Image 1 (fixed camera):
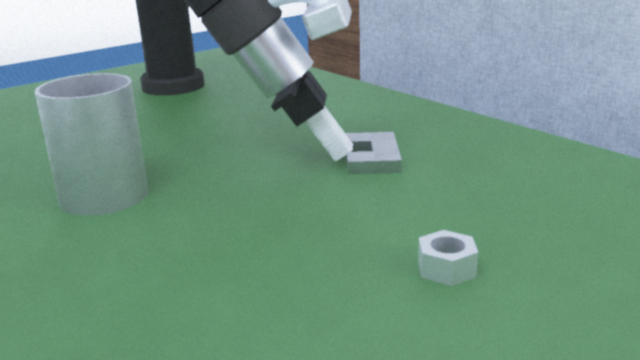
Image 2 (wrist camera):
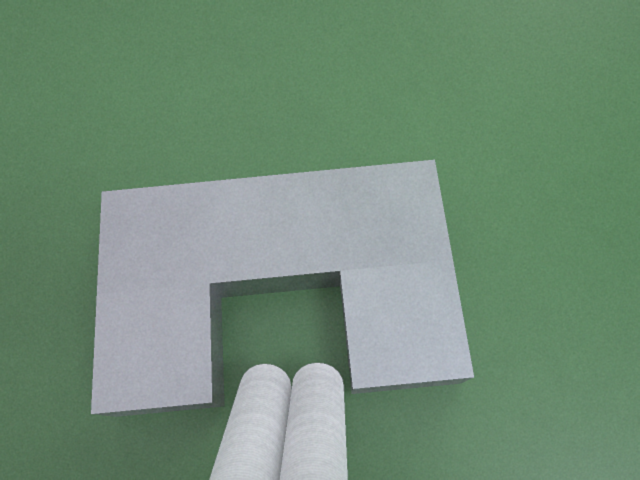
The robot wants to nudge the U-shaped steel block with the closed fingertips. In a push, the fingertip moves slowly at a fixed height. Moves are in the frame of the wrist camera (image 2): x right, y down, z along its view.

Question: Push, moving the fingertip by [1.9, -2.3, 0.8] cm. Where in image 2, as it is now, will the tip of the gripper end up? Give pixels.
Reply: [375, 300]

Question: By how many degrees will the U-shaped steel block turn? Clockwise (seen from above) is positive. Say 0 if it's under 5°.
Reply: -30
